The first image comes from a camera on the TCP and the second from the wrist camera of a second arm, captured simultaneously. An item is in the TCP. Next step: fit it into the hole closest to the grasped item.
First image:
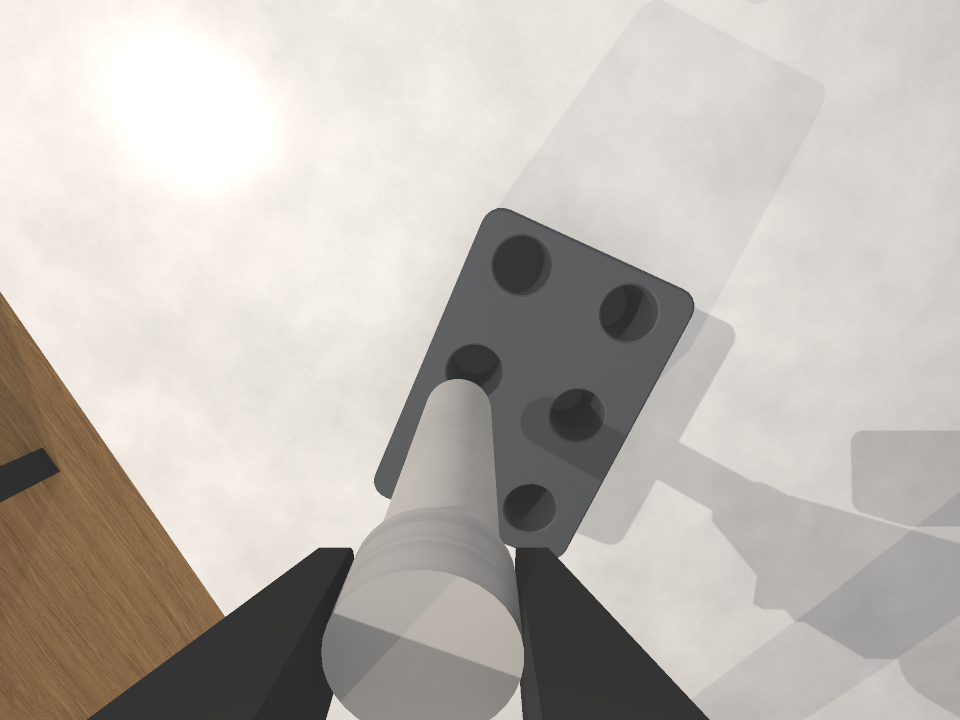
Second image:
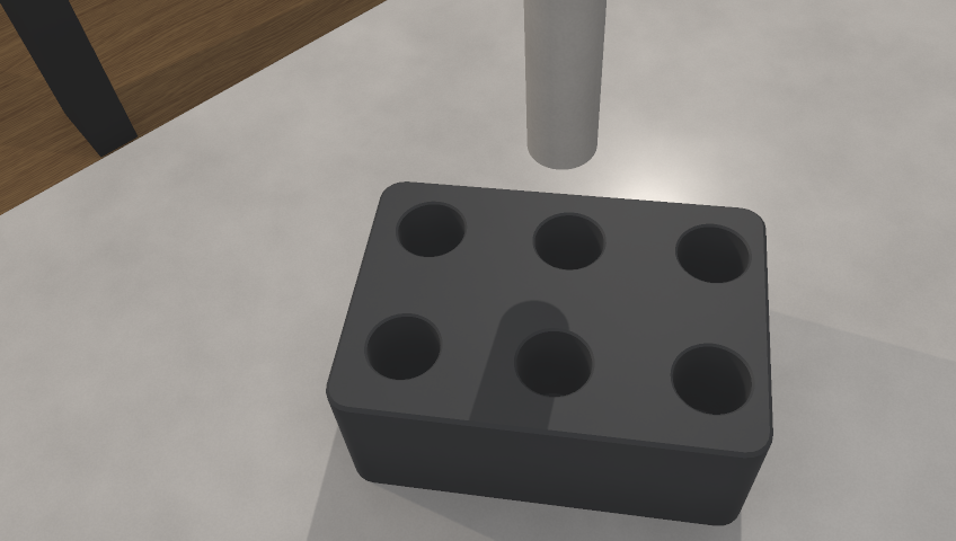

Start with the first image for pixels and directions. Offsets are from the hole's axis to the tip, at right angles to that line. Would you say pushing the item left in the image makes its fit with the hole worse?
Yes

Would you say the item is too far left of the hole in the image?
Yes

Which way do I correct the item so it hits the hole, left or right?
right

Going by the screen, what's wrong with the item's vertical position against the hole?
It's low
